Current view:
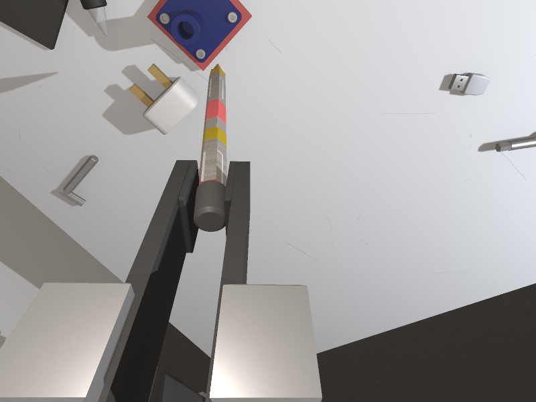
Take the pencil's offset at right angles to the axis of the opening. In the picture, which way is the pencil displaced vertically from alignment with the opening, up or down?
Down
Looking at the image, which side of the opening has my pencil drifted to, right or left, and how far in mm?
Right, 22 mm
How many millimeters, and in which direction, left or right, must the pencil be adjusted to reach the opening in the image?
22 mm, left
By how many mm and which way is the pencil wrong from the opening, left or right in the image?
22 mm right
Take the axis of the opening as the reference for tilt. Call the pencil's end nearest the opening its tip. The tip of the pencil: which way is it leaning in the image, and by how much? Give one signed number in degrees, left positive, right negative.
3°
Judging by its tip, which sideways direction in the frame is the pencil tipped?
Left
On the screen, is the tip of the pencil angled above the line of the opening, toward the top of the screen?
Yes
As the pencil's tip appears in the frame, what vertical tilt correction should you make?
Tip tilted down
